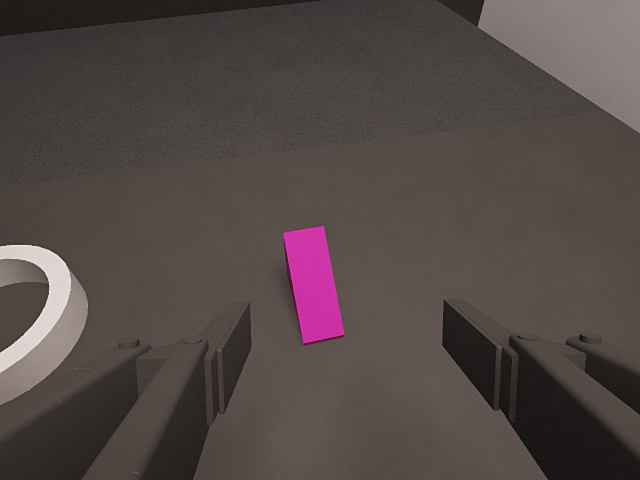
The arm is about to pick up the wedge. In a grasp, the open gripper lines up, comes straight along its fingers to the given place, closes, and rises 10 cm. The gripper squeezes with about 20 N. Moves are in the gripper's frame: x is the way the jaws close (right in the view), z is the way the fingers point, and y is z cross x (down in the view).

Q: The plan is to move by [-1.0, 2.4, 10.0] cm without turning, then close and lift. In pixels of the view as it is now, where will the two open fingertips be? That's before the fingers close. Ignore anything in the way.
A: [262, 307] and [374, 306]

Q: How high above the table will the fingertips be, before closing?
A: 1.3 cm

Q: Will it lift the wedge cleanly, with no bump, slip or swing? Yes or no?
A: Yes
